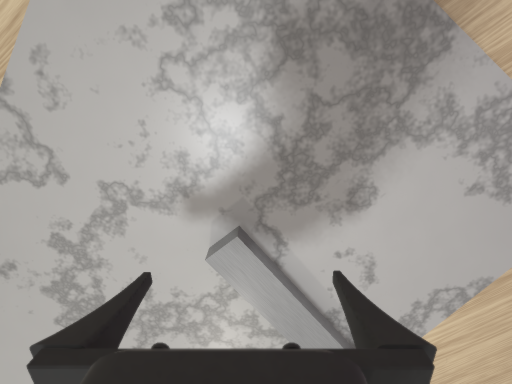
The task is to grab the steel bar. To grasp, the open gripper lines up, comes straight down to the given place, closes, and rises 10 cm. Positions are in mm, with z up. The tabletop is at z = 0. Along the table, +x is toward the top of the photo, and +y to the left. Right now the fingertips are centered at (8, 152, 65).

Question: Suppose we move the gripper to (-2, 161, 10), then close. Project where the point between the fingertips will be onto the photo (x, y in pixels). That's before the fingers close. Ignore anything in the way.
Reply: (234, 235)

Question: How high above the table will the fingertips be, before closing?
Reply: 10 mm

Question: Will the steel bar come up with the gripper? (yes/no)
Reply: no

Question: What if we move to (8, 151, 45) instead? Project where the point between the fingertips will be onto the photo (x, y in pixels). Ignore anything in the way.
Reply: (246, 251)

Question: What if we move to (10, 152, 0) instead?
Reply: (248, 214)

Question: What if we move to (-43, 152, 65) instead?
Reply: (243, 357)
